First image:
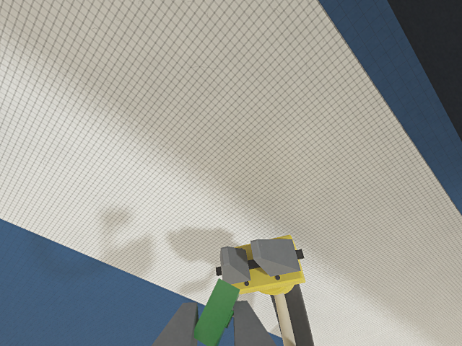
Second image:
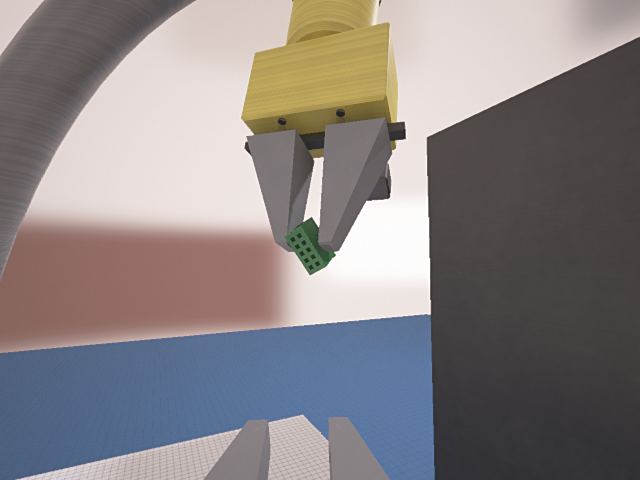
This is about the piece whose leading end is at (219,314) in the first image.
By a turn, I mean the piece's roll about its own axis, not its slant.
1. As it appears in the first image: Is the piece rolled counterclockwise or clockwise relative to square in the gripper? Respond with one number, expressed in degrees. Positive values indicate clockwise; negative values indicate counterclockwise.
28
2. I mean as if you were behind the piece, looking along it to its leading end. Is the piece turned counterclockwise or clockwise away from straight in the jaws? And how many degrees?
Clockwise, 28°
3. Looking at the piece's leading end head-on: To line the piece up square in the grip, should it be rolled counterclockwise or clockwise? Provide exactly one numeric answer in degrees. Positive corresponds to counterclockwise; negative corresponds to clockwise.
-28
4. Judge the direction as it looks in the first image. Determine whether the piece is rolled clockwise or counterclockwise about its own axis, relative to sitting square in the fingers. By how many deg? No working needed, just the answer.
Clockwise, 28°
